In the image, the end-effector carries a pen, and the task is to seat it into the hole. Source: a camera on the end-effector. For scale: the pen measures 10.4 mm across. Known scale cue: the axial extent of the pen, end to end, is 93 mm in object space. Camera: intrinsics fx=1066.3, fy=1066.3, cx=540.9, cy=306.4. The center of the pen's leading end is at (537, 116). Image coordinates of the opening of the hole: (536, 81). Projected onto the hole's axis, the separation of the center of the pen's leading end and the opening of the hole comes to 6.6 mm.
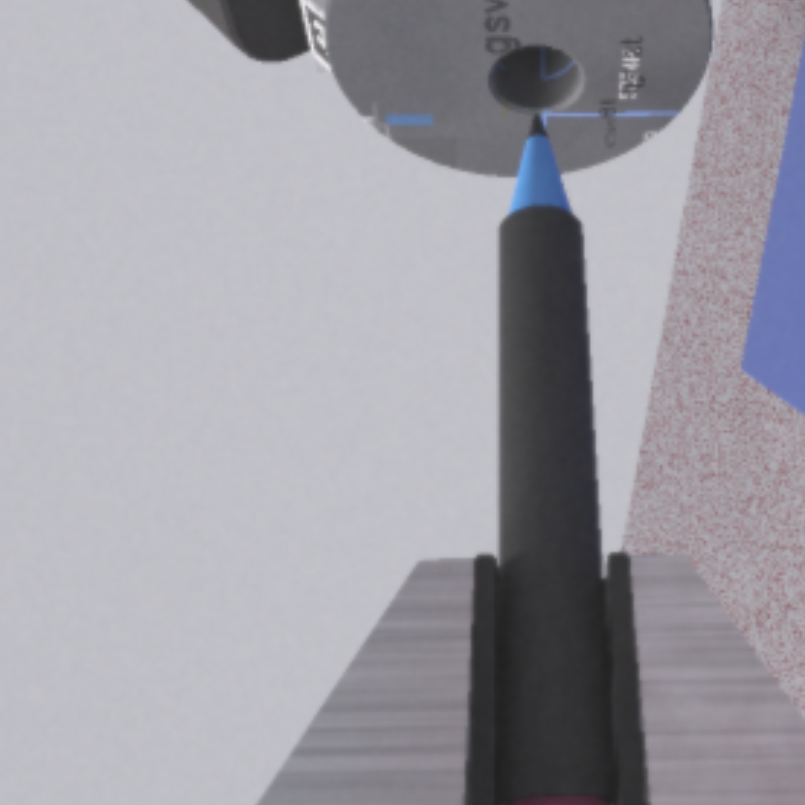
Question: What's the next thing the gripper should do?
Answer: It's lined up and straight, so slide it straight in.

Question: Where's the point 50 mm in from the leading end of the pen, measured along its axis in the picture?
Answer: (547, 458)

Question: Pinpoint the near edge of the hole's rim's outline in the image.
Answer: (535, 48)

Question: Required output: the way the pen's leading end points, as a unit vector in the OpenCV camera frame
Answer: [-0.02, -0.82, 0.57]

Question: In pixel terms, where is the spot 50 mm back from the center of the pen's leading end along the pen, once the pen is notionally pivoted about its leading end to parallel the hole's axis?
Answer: (543, 462)

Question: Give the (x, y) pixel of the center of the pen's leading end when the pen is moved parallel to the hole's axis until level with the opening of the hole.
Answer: (536, 80)
